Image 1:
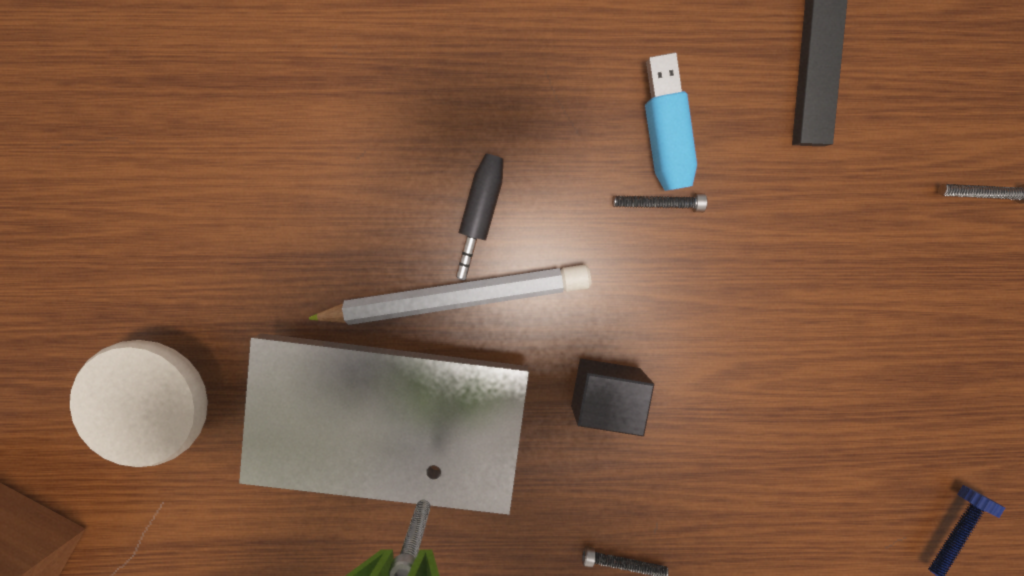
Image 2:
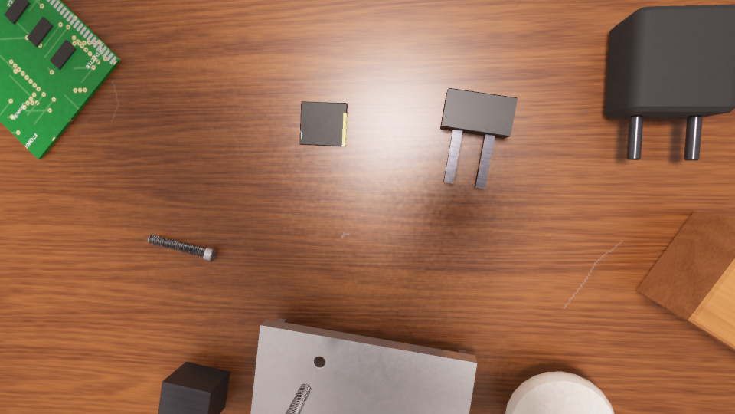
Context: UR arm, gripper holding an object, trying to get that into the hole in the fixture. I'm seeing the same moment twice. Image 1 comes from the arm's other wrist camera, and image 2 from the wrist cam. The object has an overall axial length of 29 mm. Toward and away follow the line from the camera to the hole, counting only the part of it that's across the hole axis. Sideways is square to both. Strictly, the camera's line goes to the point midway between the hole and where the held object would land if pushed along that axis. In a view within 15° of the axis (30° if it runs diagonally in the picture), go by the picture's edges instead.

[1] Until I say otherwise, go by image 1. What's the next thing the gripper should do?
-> It's lined up and straight, so push it straight in.

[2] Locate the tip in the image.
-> (423, 505)

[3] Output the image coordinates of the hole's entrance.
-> (433, 472)

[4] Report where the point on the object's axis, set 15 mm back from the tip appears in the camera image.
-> (413, 537)

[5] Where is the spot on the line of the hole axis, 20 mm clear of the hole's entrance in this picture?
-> (423, 506)

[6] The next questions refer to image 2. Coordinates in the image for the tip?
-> (306, 387)

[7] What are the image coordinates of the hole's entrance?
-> (319, 362)

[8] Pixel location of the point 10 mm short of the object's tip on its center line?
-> (297, 403)

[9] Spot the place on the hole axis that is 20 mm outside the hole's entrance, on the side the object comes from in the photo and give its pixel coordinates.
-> (305, 388)

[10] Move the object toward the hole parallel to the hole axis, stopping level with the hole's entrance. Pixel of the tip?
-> (319, 362)

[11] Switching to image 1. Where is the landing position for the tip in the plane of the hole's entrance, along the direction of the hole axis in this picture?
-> (433, 473)
